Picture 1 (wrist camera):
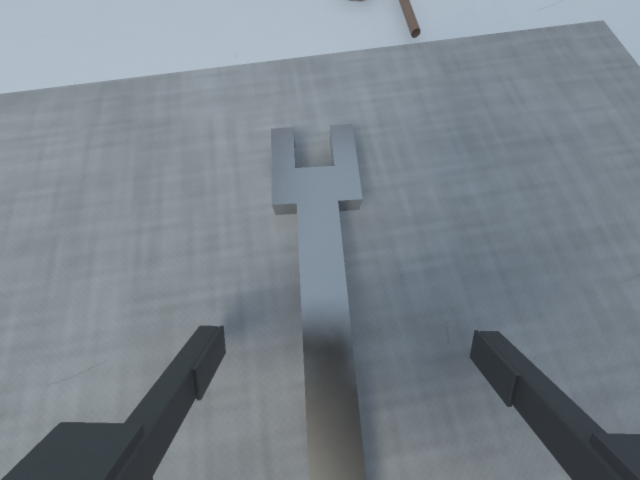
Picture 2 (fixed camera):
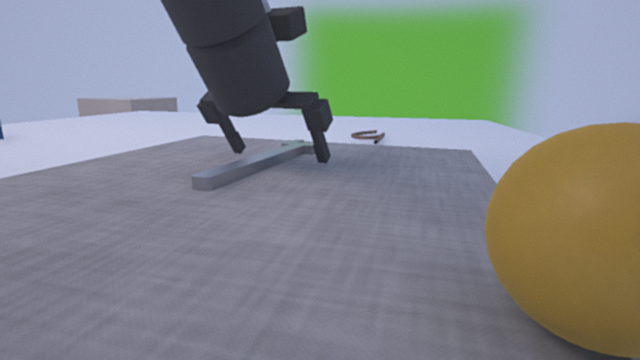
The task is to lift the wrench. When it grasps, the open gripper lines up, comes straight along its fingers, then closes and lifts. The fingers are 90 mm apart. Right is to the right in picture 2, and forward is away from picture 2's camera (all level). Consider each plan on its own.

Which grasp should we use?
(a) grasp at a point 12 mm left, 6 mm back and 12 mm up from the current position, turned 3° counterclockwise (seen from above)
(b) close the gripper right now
(b)

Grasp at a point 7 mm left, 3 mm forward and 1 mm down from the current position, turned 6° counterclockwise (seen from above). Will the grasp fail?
No

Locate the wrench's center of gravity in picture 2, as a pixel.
(274, 157)

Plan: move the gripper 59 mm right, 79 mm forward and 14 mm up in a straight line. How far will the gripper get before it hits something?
All the way

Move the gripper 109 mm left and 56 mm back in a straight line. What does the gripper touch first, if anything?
The wrench

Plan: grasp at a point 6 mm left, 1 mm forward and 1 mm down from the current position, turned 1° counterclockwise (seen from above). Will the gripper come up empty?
No

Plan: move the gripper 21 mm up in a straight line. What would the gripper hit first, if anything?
Nothing

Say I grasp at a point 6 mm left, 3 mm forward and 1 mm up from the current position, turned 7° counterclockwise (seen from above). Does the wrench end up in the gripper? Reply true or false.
true

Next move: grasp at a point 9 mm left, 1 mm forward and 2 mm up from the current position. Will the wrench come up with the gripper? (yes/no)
yes
